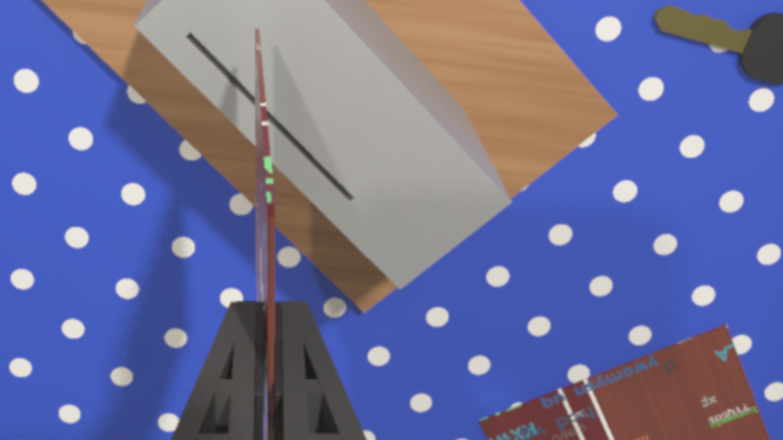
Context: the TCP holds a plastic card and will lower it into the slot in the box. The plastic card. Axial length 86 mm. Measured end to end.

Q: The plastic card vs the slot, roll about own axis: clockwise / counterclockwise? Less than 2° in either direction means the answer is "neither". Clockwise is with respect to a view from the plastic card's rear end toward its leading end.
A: clockwise

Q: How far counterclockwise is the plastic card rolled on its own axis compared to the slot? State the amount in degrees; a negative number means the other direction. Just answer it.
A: -43

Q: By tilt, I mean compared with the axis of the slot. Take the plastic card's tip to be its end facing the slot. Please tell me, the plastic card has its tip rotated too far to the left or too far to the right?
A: Too far to the left.

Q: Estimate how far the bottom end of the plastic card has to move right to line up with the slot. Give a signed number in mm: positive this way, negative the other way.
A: 3

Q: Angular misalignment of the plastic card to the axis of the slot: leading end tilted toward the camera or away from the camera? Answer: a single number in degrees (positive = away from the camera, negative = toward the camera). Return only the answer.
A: 2

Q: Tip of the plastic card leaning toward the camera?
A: No

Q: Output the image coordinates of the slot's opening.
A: x=272, y=120

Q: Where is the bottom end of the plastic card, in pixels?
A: x=257, y=154

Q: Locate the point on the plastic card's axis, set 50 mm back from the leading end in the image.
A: x=263, y=265

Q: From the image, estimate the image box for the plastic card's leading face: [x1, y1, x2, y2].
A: [254, 34, 260, 264]

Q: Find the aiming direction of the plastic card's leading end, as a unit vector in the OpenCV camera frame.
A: [-0.03, -0.34, 0.94]

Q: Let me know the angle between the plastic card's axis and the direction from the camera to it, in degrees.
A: 21°

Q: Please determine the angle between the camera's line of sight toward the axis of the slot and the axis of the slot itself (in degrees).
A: 21°

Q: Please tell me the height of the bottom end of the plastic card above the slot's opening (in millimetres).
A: 20 mm

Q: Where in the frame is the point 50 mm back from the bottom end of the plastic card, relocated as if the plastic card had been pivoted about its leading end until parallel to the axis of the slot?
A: x=254, y=273

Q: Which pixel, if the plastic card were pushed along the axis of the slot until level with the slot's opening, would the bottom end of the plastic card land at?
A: x=258, y=120

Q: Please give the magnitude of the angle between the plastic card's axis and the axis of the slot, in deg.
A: 2°
